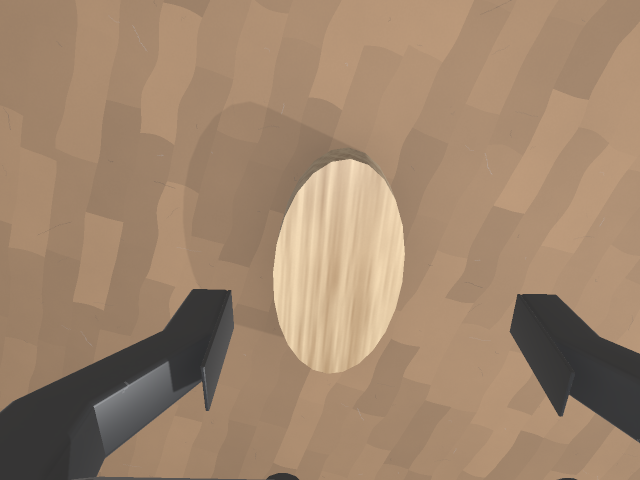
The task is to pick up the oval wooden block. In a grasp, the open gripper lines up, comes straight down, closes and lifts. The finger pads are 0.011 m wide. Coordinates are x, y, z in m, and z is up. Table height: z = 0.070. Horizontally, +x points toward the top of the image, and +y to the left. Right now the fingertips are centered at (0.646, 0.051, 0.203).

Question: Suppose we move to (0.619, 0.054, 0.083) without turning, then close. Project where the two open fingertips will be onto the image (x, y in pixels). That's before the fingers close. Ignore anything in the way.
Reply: (273, 223) and (414, 225)

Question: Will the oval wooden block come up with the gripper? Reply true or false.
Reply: true

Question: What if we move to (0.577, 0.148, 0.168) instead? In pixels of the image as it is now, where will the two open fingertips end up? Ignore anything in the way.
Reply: (7, 411) and (192, 414)

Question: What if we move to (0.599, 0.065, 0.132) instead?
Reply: (238, 310) and (403, 313)

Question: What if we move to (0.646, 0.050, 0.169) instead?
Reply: (254, 249) and (477, 253)

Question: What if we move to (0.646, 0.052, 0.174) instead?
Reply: (248, 256) and (478, 259)
